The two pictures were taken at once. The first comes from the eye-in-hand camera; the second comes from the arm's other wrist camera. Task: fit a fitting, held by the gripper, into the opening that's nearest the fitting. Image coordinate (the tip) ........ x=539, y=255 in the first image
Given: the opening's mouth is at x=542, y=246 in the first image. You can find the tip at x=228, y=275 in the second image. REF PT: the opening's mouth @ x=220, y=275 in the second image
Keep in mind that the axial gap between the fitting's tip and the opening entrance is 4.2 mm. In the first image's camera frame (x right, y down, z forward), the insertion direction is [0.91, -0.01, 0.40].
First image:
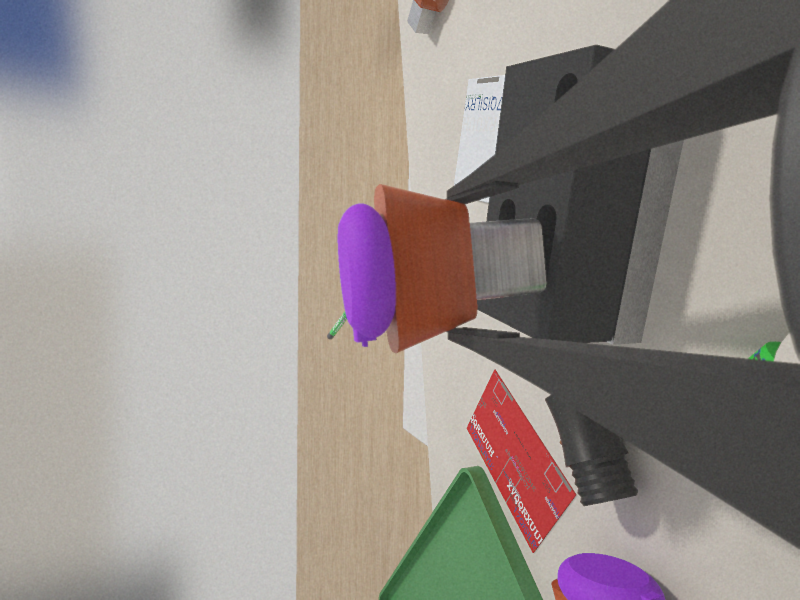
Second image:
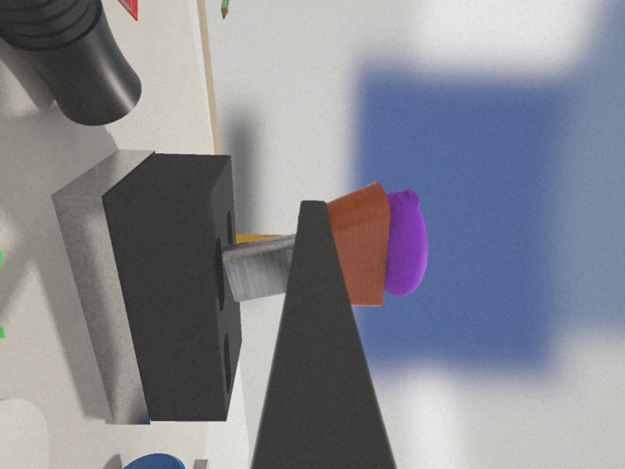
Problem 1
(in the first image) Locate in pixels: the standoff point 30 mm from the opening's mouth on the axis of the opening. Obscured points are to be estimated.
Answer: x=474, y=244

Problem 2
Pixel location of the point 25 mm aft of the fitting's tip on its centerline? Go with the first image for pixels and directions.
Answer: x=476, y=261

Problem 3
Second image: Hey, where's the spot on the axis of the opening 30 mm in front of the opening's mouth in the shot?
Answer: x=297, y=276

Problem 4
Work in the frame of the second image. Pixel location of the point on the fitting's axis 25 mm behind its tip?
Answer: x=294, y=263

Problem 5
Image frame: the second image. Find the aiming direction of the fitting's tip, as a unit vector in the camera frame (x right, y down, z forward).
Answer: [-0.98, 0.17, -0.11]

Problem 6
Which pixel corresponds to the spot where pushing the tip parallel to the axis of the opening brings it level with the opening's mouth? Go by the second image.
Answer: x=217, y=275

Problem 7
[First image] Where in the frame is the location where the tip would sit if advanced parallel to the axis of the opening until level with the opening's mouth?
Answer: x=548, y=255

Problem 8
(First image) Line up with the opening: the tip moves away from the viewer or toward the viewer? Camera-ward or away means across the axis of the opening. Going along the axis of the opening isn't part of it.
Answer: Away

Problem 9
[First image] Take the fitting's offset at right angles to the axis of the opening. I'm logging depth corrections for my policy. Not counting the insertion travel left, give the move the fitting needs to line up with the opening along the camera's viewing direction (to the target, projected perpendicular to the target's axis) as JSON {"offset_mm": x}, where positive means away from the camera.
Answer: {"offset_mm": 4}

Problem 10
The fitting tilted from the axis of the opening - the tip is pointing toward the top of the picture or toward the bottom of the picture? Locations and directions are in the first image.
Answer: Up

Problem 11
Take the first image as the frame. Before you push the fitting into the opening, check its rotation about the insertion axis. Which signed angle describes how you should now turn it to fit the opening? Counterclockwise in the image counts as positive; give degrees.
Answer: -14°

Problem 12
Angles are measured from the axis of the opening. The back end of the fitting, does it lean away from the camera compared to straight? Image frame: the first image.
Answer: Yes

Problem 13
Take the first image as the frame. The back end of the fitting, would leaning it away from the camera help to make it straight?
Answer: No

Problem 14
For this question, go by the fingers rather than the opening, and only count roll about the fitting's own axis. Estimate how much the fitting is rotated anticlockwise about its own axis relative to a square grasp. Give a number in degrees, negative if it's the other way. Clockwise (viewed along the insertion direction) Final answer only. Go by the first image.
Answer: 0

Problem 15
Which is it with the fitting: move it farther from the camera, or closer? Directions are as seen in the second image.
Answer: Move it farther from the camera, 5 mm.

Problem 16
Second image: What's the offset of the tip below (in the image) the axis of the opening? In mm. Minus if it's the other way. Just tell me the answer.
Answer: 0

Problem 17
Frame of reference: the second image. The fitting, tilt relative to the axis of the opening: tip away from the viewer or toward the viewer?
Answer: Toward
